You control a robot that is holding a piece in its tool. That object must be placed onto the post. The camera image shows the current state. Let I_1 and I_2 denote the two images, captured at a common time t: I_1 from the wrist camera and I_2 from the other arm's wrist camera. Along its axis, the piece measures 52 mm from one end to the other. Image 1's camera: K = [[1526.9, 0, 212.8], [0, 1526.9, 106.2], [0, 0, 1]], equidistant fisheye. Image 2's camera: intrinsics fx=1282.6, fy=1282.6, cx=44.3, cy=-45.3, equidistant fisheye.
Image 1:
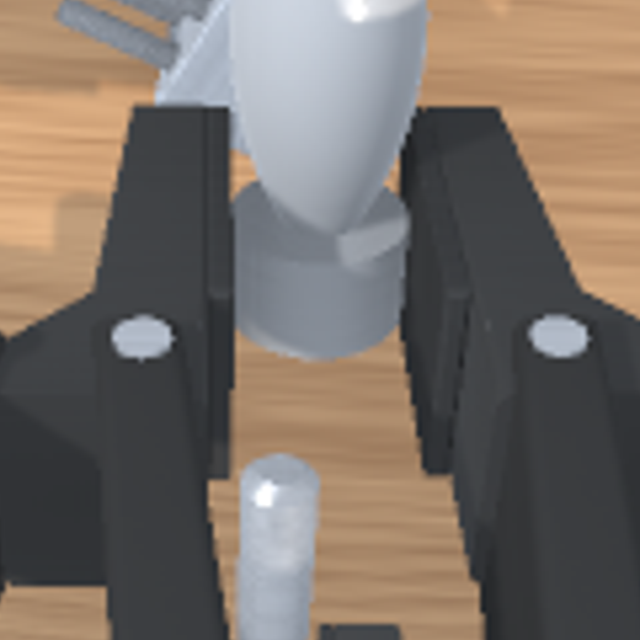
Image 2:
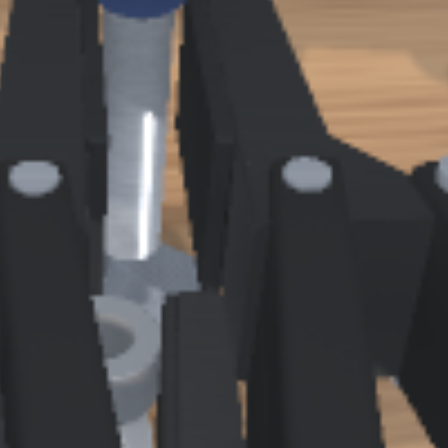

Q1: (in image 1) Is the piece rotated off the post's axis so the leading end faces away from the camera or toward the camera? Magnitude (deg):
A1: 0°
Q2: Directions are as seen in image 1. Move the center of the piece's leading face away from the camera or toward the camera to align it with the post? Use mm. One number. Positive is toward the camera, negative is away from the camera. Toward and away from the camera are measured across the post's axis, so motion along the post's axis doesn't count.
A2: +2.2
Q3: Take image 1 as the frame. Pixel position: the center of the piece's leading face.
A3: (314, 308)
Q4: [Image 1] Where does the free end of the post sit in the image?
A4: (280, 469)
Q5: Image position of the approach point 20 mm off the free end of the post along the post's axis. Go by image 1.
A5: (287, 326)
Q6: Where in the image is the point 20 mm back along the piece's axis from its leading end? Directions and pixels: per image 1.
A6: (323, 141)
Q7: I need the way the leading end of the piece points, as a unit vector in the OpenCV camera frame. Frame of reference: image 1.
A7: [-0.01, 0.88, 0.48]
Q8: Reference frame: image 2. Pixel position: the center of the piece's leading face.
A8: (104, 335)
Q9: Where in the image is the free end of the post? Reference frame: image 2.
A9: (128, 247)
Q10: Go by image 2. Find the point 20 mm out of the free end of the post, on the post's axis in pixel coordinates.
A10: (123, 342)
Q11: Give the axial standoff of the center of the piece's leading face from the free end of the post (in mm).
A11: 20.8 mm
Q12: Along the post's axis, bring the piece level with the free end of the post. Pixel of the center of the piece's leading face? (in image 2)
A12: (108, 237)
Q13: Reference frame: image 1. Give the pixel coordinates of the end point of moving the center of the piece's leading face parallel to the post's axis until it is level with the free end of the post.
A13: (305, 457)
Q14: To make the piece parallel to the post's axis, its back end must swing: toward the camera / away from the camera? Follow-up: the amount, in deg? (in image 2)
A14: 0°
